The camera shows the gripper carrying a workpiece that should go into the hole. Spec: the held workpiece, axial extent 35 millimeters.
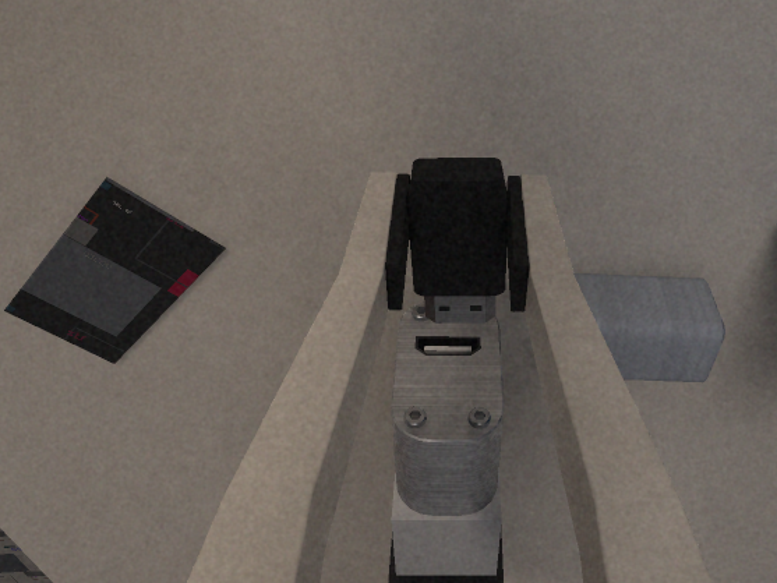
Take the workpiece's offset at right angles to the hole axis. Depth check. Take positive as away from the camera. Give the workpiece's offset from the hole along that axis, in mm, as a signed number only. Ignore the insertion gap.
-14
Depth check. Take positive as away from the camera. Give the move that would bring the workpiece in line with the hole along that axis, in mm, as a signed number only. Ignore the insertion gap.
+14
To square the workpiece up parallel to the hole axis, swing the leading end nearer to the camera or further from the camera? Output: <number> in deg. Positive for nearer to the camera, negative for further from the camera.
-1
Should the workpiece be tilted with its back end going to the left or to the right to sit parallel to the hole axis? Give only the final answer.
right
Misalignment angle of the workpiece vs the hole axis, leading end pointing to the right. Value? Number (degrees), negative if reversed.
2
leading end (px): (460, 315)
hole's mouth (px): (448, 346)
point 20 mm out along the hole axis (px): (448, 284)
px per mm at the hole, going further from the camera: 3.2
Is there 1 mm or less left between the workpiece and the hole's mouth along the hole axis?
no
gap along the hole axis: 24 mm
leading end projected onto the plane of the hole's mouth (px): (458, 392)
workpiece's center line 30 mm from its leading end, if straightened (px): (463, 194)
